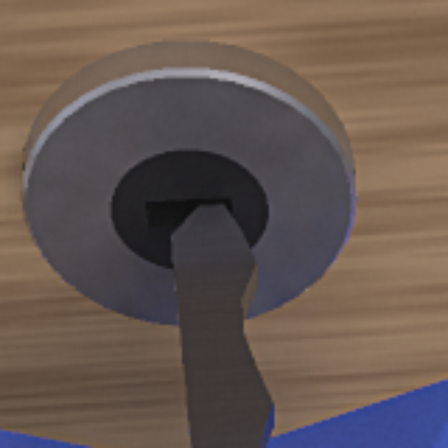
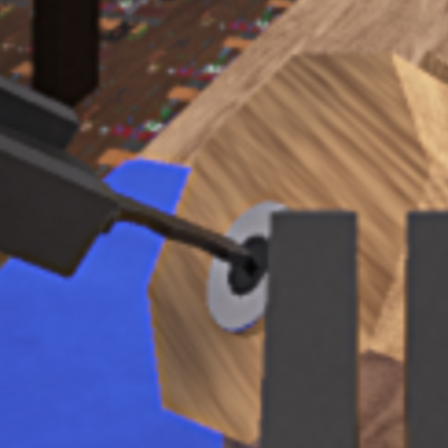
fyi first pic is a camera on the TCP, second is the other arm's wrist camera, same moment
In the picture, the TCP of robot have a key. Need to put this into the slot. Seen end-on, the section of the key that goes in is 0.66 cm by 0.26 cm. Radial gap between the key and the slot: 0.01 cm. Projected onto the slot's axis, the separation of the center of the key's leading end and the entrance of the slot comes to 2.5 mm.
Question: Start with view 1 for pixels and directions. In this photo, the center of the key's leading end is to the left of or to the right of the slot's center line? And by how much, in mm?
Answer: right, 1.7 mm

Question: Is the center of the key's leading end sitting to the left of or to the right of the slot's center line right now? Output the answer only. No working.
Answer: right

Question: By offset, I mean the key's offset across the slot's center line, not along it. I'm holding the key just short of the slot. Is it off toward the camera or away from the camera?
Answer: It's off toward the camera.

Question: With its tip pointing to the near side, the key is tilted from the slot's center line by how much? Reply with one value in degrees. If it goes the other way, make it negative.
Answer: -0.5

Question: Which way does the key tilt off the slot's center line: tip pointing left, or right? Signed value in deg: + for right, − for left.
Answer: -4.1

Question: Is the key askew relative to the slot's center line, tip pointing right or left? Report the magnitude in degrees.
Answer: left, 4.1°

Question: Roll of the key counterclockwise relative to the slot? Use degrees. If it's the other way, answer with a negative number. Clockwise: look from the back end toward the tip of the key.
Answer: -3.4

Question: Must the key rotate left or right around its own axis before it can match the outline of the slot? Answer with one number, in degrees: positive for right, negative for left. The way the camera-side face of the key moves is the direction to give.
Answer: -3.4
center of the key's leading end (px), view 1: [211, 218]
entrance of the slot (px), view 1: [189, 212]
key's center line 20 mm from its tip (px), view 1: [234, 416]
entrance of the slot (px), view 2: [248, 265]
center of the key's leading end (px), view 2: [246, 258]
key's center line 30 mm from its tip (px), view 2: [119, 207]
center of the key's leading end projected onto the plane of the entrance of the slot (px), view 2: [256, 262]
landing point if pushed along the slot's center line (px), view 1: [211, 195]

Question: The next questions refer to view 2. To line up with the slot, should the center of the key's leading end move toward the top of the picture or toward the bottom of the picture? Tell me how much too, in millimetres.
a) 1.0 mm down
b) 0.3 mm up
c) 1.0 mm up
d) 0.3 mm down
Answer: a

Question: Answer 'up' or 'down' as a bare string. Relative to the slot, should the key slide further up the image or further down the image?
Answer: down
